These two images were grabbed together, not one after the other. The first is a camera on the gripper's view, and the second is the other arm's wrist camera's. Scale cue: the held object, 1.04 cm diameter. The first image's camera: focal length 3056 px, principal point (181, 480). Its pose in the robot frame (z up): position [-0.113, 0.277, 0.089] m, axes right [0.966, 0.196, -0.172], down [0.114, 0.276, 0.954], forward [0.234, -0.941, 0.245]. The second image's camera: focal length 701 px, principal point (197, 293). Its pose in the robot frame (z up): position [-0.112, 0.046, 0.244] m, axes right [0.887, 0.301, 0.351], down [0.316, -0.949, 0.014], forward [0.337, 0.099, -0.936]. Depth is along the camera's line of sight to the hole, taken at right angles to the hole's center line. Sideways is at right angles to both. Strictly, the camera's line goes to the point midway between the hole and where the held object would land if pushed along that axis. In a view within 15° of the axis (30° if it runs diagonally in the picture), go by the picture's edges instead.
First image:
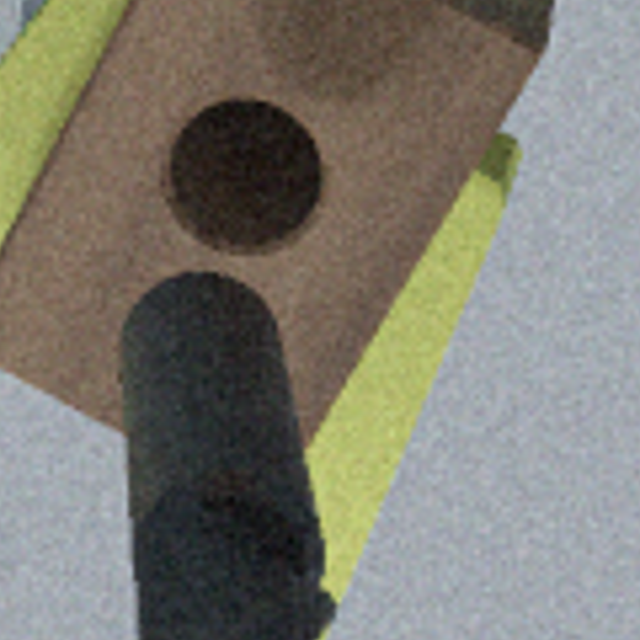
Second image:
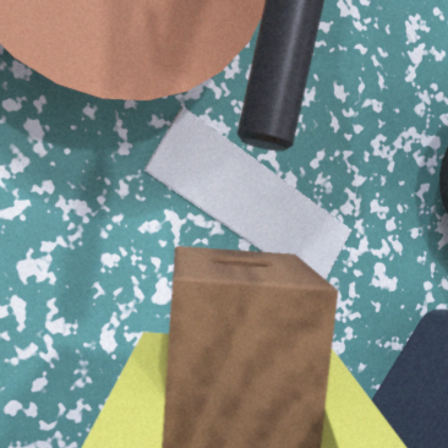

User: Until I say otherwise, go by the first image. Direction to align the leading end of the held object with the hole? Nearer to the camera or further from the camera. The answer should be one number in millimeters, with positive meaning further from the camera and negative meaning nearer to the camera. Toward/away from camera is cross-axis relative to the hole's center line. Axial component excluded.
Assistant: -4
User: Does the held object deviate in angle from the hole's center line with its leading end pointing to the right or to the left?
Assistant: left
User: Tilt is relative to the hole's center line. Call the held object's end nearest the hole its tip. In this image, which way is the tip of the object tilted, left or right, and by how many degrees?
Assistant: Left, 9 degrees
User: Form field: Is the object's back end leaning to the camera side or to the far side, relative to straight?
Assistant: The back end leans 7° to the camera side.
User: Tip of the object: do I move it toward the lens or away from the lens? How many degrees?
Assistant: Toward the lens, 7°
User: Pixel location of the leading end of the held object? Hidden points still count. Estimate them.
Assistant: (199, 343)
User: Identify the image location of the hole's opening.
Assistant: (244, 175)
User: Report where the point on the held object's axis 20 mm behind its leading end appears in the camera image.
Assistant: (214, 451)
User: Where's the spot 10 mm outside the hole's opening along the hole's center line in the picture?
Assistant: (225, 221)
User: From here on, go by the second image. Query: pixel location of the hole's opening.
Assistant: (241, 261)
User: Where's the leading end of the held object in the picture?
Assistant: (263, 145)
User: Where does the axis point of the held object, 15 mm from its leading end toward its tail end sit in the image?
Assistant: (281, 63)
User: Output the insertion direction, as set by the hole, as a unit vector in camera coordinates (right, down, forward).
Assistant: [-0.07, 0.98, 0.19]
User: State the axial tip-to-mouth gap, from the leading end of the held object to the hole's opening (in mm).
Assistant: 22 mm
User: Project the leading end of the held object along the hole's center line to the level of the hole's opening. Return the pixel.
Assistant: (253, 265)
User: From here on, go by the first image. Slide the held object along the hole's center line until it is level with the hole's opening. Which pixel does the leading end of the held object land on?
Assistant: (243, 231)
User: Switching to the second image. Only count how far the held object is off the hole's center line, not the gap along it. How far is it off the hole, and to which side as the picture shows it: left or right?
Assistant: 2 mm to the right
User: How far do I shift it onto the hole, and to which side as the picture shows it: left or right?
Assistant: 2 mm to the left
